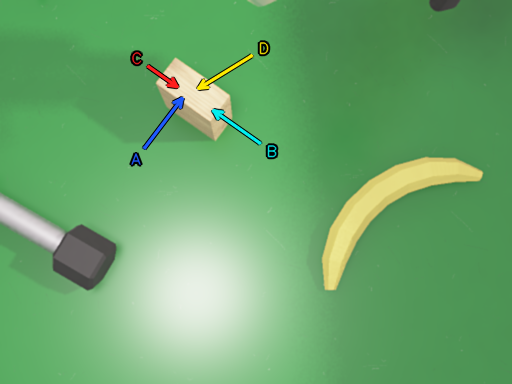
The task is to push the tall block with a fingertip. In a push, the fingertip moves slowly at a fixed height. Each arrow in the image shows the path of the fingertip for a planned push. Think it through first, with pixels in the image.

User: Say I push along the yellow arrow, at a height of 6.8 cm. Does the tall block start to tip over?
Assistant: Center of mass: (196, 101)
Path: (251, 55) to (199, 88)
The push is 6.8 cm up, and the edge of the base is 1.6 cm past the center of mass.
Tipping takes table friction over about 0.2, and most tables have more.
Answer: Yes
